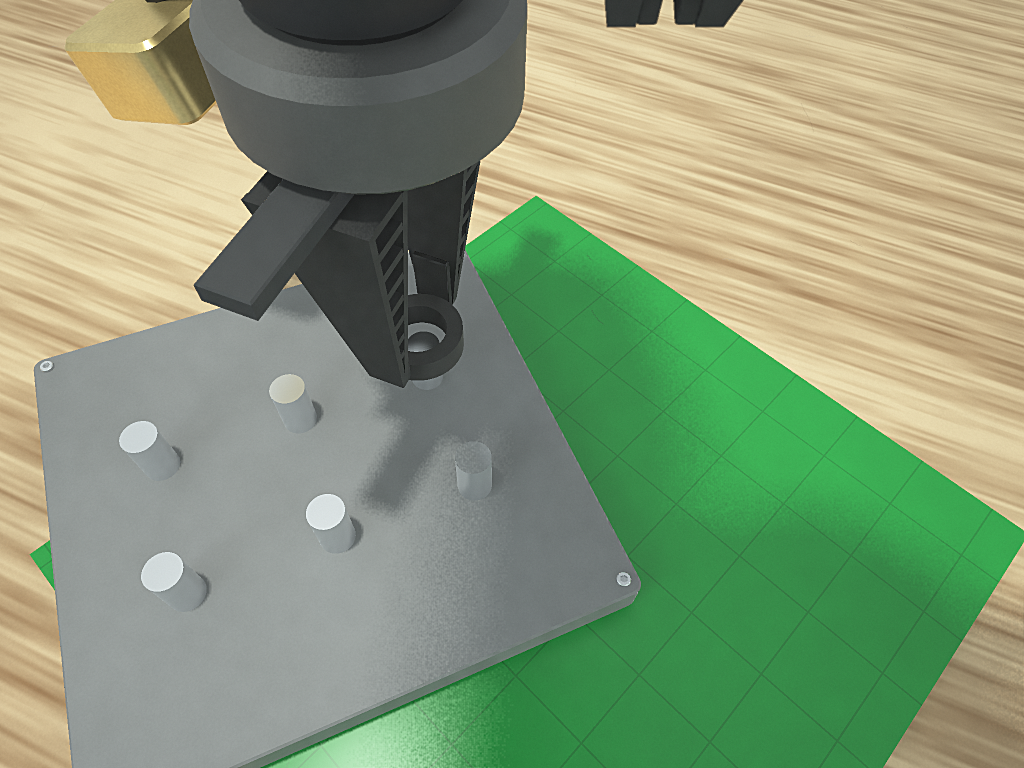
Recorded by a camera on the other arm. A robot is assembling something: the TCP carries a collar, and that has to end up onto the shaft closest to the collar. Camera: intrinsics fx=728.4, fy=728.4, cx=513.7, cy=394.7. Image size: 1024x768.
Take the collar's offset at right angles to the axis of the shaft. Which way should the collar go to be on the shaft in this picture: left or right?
right
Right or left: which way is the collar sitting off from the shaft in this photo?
left
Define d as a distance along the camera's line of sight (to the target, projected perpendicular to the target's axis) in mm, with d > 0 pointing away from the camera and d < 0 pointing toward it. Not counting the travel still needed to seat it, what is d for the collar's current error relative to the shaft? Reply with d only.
-1.7
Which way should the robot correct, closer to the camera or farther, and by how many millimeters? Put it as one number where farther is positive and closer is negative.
+1.7 mm
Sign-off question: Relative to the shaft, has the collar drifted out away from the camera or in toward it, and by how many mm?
In toward the camera, 1.7 mm
